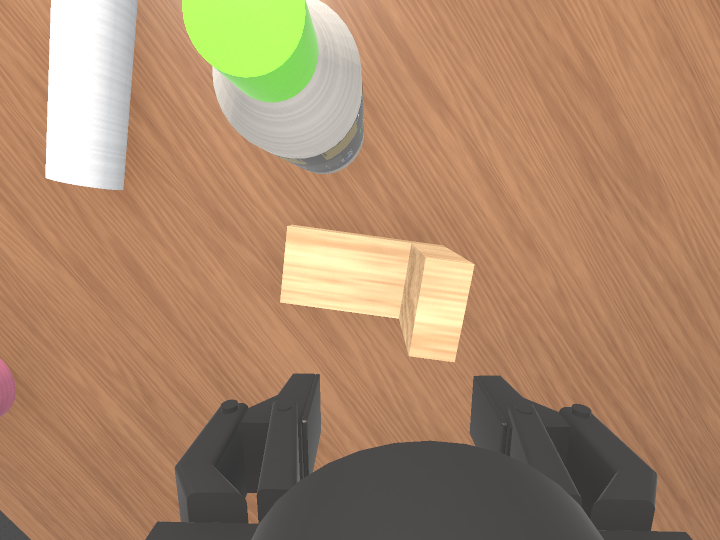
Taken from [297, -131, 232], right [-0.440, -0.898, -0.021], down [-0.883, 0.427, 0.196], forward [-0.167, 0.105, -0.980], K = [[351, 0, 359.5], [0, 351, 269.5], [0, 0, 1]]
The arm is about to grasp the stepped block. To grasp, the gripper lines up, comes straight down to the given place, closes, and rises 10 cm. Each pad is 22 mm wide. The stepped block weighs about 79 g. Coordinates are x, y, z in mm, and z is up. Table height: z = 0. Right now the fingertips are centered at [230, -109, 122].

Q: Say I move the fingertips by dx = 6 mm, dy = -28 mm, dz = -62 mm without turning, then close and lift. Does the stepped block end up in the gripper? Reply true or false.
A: true

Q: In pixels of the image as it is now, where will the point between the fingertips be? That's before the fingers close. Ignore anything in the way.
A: [431, 302]

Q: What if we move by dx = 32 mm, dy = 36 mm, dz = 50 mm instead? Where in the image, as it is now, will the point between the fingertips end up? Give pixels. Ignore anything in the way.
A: [187, 484]

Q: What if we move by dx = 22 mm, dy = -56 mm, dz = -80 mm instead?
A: [461, 246]

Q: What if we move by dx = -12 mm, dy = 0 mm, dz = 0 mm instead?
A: [409, 431]

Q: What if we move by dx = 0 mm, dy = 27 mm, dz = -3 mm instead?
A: [327, 427]

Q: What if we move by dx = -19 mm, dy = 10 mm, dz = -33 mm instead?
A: [387, 404]

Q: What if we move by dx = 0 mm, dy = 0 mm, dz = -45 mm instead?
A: [388, 349]

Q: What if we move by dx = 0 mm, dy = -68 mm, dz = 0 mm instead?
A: [585, 322]

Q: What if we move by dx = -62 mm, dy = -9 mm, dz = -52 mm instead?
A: [454, 436]
